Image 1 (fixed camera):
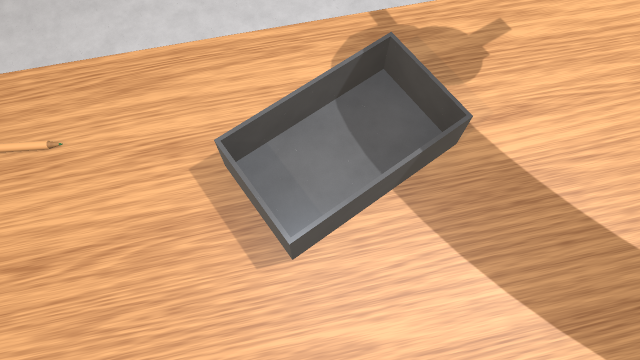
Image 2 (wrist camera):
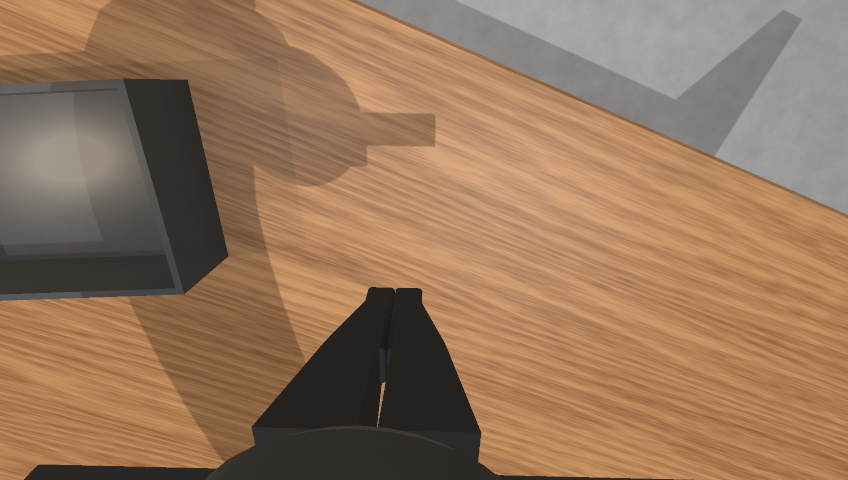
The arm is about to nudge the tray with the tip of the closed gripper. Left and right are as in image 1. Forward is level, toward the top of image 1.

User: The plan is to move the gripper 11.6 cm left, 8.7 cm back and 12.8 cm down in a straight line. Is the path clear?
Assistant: No
